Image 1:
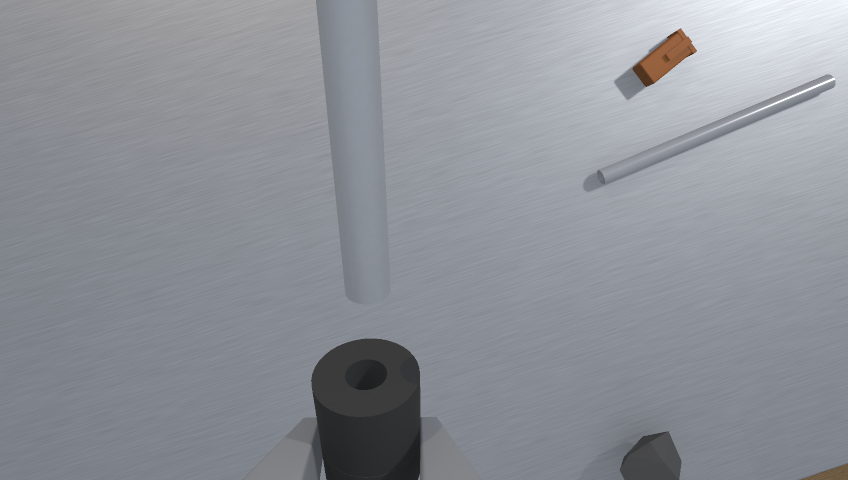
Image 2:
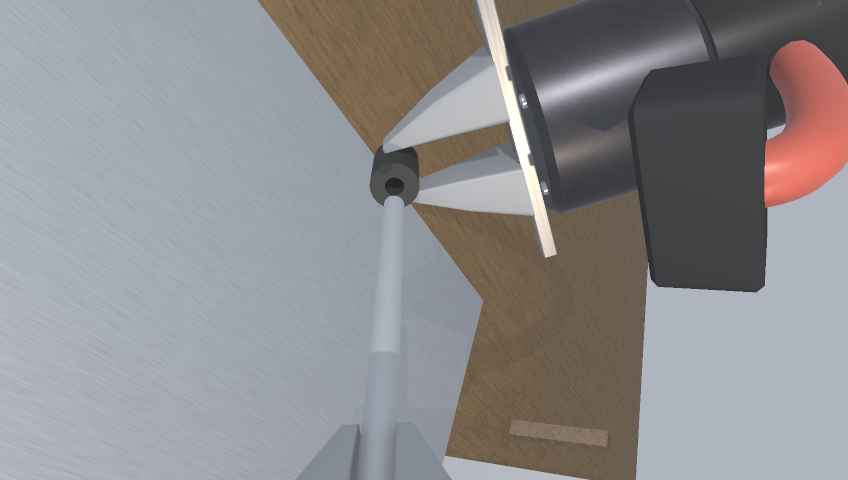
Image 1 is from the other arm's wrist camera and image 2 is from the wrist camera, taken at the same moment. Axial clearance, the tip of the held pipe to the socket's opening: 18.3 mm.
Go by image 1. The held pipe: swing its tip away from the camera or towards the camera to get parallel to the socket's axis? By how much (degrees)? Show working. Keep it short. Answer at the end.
Tip at [368, 290]
30 mm back along its center line: [353, 92]
If it were straight, that would be at [353, 92]
The difference has a component of 0.0 px towards the camera
At about 2.11 px/mm, that's 0.0 / 2.11 = 0.0 mm
Its tail end leans asin(0.0 / 30) = 0° that way
So: 0°
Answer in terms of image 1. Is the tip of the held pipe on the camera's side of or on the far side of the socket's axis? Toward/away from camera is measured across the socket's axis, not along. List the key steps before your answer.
Image 1: tip at [368, 290], socket at [366, 374]
Image 2: tip at [394, 204], socket at [394, 186]
Let g be the gap along the axis, d the offset away from image 1's camera, and s the offset to the right in image 1
s ≈ 1.4 mm
In image 1 it looks 12.3 mm out along the axis: 0.72 g + 0.7 d - 0.01 s = 12.3
In image 2 it looks 0.3 mm across the axis (right is positive): -0.85 d - 0.53 s = 0.3
Solving: g = 18.3 mm, d = -1.2 mm
So: Camera's side
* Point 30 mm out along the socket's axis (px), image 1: [353, 219]
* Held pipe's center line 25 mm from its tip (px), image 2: [391, 242]
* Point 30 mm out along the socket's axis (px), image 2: [391, 226]
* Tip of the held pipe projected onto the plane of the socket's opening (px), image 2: [395, 182]
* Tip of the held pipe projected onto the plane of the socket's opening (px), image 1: [374, 378]
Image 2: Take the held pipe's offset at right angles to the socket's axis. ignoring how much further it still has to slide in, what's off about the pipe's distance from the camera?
it's too close
